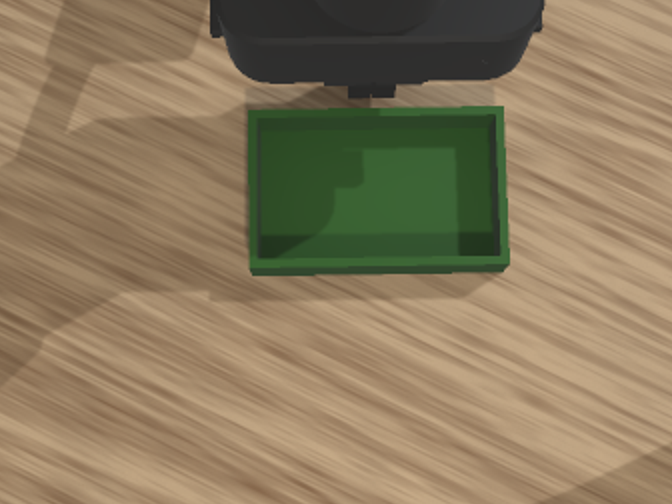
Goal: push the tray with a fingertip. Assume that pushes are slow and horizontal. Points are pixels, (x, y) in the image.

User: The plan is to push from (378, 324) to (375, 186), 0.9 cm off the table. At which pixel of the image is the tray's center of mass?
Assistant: (376, 194)

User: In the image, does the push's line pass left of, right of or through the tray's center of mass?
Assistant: Through it

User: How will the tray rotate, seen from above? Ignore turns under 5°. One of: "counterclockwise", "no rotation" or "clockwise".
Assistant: no rotation
